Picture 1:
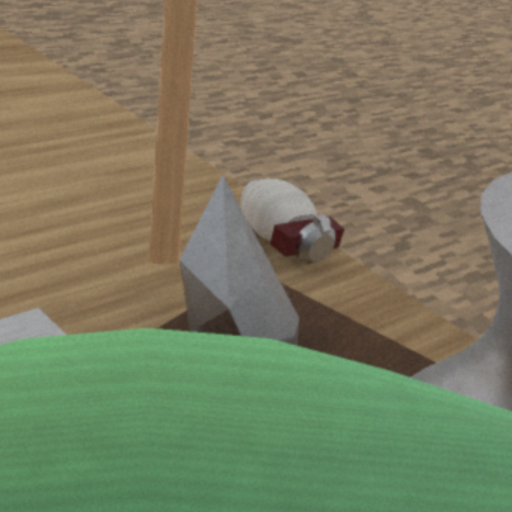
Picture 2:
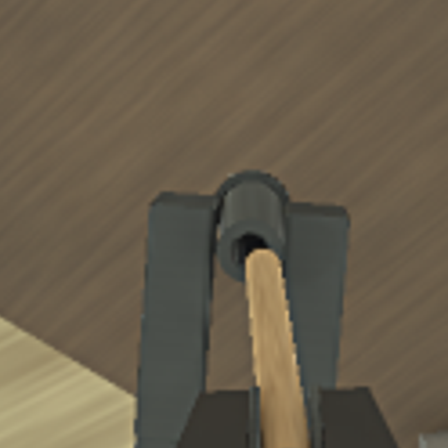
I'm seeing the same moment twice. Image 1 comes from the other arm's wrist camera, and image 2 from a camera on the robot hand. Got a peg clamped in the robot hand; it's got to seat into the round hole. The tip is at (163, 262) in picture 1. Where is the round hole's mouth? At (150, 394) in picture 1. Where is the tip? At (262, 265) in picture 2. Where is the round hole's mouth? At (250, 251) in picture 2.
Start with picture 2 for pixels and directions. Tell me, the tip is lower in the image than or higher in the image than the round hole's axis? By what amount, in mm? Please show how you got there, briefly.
Tip at (262, 265), round hole at (250, 251)
Gap along the axis ≈ 20.3 mm
Pushed straight in, it lands at (263, 227)
Its miss has a component of 23.6 px toward the top of the picture
Scale that way ≈ 6.61 px/mm
Offset = 23.6 / 6.61 = 3.6 mm
Final answer: Higher, 3.6 mm

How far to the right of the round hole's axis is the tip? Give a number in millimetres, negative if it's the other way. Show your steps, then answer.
Tip at (262, 265), round hole at (250, 251)
Gap along the axis ≈ 20.3 mm
Pushed straight in, it lands at (263, 227)
Its miss has a component of 13.0 px to the right
Scale that way ≈ 6.85 px/mm
Offset = 13.0 / 6.85 = 1.9 mm
Final answer: 1.9

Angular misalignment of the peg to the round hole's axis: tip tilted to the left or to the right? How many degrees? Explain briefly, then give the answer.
Tip at (262, 265)
50 mm back along its center line: (279, 393)
If it were straight, that would be at (261, 394)
The difference has a component of 18.4 px to the right
At about 9.41 px/mm, that's 18.4 / 9.41 = 2.0 mm
Its rear end leans asin(2.0 / 50) = 2° that way, so its tip points to the left
Final answer: Left, 2°

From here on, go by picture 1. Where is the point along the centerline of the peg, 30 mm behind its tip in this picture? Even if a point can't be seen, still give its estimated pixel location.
(177, 56)

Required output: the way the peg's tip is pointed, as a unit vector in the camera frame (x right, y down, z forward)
[-0.06, 0.96, 0.26]

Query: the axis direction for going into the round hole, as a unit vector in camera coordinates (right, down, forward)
[-0.02, 0.96, 0.26]

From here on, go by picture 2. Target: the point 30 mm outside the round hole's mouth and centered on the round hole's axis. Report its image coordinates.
(247, 312)

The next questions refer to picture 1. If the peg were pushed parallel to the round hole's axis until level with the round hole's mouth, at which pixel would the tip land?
(160, 388)
